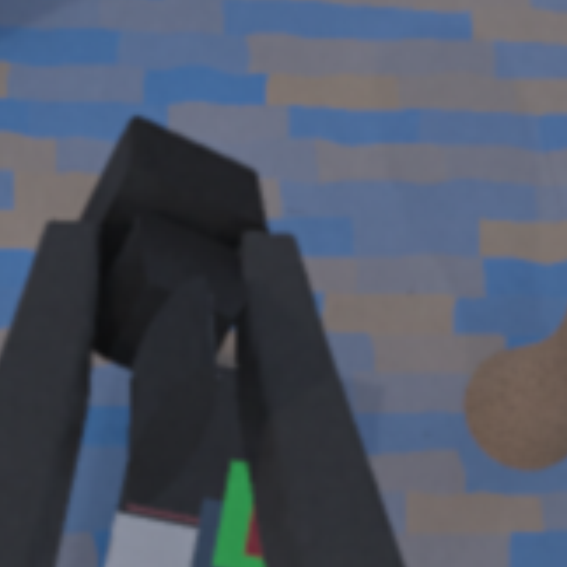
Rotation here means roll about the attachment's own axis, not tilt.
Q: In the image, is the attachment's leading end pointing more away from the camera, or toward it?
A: away
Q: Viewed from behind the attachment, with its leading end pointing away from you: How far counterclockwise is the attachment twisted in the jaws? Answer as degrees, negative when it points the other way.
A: -22
